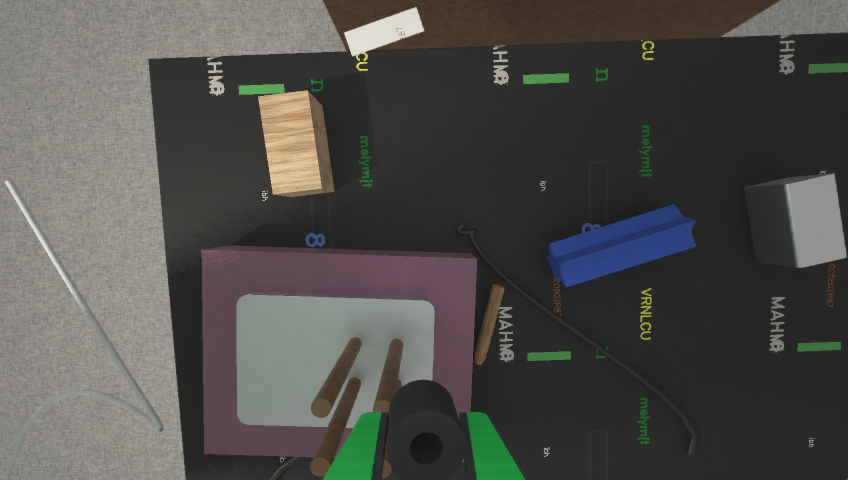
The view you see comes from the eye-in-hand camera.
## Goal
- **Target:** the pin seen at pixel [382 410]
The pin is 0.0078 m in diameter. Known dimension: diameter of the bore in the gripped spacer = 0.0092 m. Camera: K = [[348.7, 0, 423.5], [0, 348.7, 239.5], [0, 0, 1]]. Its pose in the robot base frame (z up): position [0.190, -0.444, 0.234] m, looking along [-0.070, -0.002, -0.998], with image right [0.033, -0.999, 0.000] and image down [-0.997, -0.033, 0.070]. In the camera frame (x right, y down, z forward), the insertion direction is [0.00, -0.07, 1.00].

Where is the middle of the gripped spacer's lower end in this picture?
x=421, y=411
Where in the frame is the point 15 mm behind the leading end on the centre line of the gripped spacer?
x=425, y=440
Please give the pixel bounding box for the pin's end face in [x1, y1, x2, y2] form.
[372, 400, 393, 419]
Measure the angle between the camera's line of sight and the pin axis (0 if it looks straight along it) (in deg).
31 deg
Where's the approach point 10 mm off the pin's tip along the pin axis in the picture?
x=379, y=425
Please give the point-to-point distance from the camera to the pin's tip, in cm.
15.0 cm
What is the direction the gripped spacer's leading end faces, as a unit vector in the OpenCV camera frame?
[-0.07, -0.07, 1.00]
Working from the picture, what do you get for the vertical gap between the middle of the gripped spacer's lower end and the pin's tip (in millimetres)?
20.3 mm
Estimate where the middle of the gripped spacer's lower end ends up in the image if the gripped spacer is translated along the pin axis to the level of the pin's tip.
x=422, y=381
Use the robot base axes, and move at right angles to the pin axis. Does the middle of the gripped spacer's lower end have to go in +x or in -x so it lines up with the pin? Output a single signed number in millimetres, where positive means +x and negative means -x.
-11.8
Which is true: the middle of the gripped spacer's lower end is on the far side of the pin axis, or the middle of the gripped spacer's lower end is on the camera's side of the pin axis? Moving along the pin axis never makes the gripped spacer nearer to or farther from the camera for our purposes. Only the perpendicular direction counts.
Camera's side
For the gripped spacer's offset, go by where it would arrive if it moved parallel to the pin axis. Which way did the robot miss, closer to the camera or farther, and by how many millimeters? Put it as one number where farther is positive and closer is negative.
-13.1 mm
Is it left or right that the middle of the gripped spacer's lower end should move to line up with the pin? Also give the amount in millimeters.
Left, 13.7 mm
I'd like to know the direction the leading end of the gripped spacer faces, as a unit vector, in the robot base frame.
[0.00, 0.07, -1.00]
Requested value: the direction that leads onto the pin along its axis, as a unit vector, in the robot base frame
[0.00, 0.00, -1.00]
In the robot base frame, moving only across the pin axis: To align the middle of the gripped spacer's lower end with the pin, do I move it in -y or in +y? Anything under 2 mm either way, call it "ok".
+y
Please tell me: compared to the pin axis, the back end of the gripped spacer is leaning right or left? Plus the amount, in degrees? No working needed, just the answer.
Right, 4 deg
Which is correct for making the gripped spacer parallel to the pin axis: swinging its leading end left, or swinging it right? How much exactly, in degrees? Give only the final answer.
Right, 4 deg
